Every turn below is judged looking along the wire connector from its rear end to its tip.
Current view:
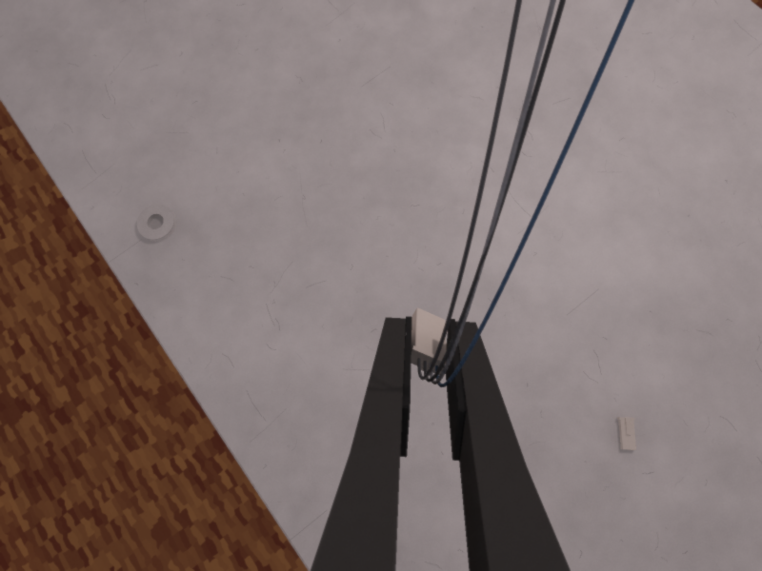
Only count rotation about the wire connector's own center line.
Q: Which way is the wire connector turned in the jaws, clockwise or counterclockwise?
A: clockwise

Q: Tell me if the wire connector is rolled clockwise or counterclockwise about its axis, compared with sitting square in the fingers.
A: clockwise
